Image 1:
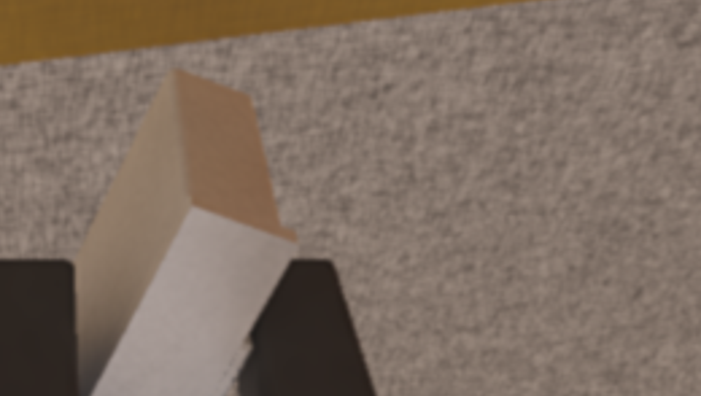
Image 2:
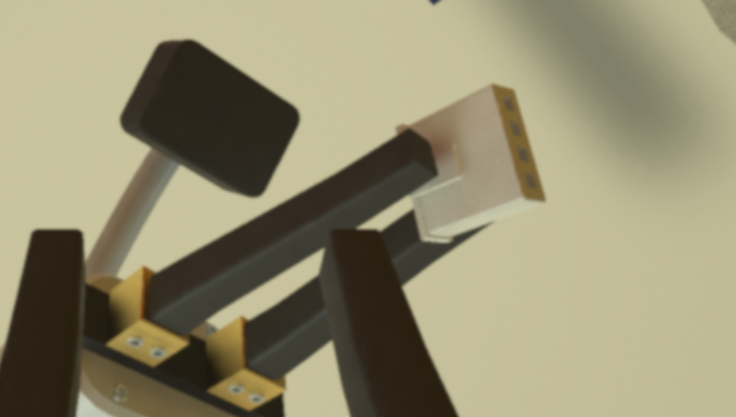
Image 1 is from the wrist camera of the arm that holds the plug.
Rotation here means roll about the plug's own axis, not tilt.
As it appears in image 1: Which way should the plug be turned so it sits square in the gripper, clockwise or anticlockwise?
Anticlockwise
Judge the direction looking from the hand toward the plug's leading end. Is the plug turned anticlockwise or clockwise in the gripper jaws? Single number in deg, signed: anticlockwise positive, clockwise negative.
-21.6
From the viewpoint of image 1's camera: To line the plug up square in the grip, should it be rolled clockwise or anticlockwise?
Anticlockwise
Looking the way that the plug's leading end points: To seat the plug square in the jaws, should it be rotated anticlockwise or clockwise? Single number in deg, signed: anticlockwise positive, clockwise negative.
21.6
